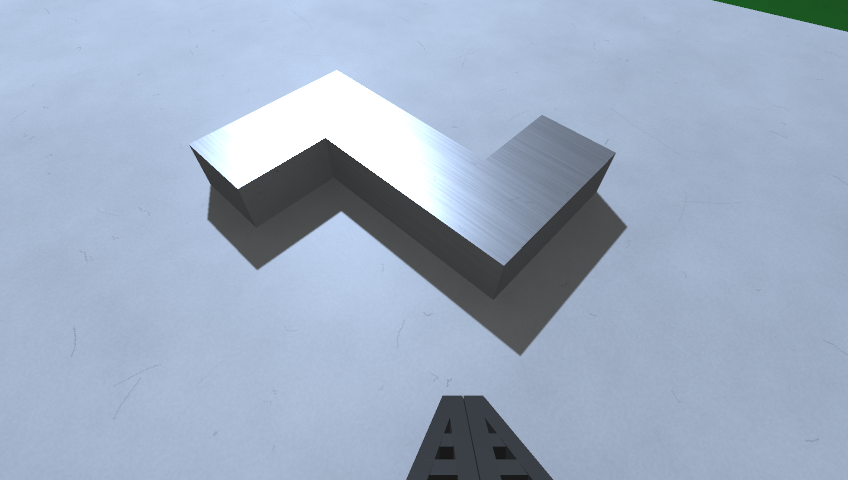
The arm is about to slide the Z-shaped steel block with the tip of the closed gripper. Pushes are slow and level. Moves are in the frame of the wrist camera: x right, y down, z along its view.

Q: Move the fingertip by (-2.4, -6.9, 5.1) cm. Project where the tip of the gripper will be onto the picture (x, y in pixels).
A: (376, 153)

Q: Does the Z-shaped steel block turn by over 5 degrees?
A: No
